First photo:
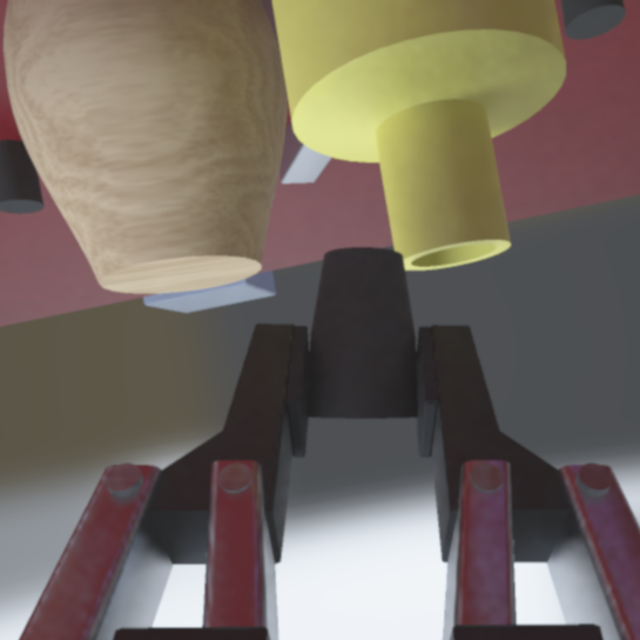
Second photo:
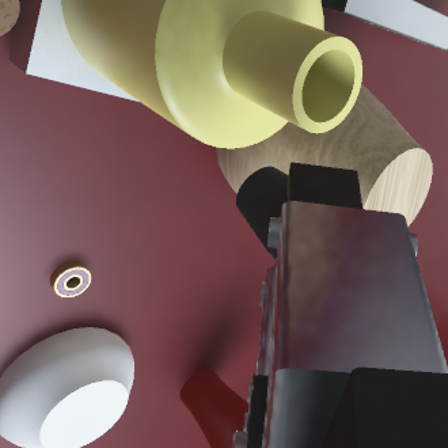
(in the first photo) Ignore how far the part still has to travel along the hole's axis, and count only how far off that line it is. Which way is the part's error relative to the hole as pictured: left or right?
Left

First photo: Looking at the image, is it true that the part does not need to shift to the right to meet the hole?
No

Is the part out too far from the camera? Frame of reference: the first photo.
No

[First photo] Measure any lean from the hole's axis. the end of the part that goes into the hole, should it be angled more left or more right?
left

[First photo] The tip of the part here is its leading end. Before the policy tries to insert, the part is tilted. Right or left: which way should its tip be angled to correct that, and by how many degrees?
Left, 10 degrees

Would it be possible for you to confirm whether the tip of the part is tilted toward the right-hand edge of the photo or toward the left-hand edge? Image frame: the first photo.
It is tilted toward the right-hand edge.
